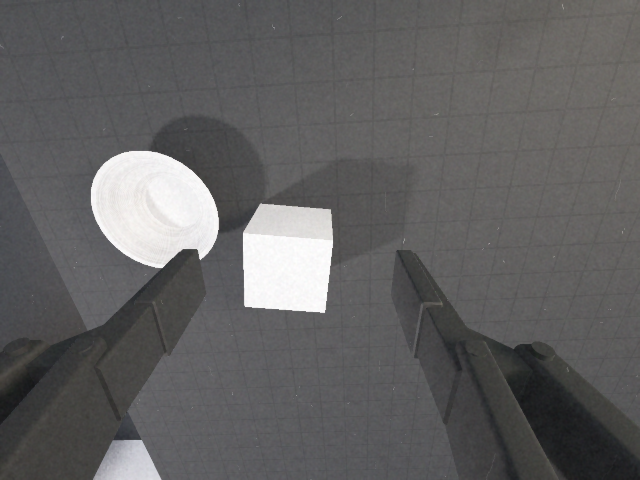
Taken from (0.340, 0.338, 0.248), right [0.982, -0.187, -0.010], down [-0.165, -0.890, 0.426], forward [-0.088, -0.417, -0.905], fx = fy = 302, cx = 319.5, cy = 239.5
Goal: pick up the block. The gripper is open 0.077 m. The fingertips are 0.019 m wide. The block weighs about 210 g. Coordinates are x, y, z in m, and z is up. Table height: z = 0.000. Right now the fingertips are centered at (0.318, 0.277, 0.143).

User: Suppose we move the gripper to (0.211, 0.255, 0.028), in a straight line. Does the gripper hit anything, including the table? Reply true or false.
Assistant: true

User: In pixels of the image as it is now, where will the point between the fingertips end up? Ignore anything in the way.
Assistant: (185, 241)

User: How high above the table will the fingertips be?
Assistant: 0.028 m

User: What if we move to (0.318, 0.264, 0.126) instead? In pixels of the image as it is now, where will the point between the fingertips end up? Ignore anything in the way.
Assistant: (306, 276)

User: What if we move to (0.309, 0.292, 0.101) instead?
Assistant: (279, 206)

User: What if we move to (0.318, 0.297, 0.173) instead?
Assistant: (275, 268)

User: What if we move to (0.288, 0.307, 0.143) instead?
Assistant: (200, 215)

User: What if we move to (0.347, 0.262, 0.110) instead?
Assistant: (364, 254)

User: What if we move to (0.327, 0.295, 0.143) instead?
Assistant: (309, 227)

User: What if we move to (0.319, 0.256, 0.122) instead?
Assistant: (310, 286)

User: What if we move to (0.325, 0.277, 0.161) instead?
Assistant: (314, 297)
